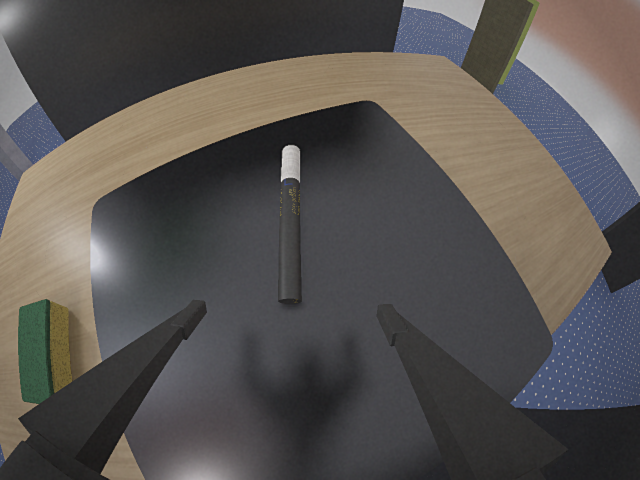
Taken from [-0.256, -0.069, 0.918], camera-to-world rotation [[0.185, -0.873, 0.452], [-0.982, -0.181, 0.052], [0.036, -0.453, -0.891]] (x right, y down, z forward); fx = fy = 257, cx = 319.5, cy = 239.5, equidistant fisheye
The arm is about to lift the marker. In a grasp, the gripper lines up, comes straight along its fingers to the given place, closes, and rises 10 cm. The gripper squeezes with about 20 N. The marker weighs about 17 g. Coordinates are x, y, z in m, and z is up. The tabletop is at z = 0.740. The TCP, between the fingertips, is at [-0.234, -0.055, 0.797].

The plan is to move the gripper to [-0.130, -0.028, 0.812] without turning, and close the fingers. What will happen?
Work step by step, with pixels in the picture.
Open fingertips: [223, 133] and [351, 132]
Their height above the table: 0.072 m
Way in: clear.
Between the pads: nothing. They close 0.072 m short of it.
Answer: The fingers miss it, and close on air.
